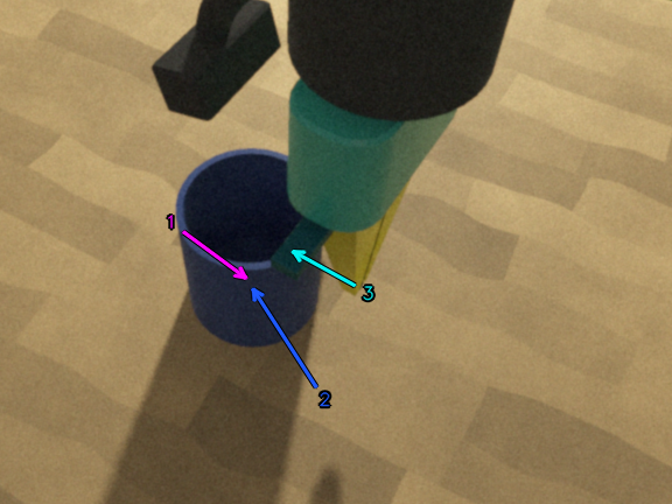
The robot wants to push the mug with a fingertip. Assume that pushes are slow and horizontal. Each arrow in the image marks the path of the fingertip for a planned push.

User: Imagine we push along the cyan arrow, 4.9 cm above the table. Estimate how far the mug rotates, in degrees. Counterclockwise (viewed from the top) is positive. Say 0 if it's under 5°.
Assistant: 0
